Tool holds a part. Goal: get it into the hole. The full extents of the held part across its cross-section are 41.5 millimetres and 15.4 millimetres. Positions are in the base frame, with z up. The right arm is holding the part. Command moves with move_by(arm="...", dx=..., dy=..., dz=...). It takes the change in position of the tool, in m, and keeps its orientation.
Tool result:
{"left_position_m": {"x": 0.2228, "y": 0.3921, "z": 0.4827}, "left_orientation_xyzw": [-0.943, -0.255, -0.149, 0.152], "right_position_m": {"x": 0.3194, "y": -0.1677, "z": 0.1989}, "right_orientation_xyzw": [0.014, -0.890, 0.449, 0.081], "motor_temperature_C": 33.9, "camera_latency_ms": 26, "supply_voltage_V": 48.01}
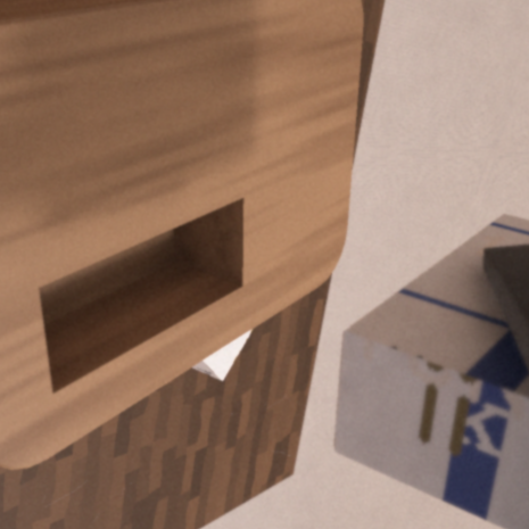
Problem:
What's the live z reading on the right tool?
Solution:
0.1989 m
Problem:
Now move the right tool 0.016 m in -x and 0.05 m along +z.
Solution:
move_by(arm="right", dx=-0.0160, dy=0.0000, dz=0.0500)
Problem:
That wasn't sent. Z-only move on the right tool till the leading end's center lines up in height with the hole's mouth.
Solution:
move_by(arm="right", dx=0.0000, dy=0.0000, dz=-0.0418)
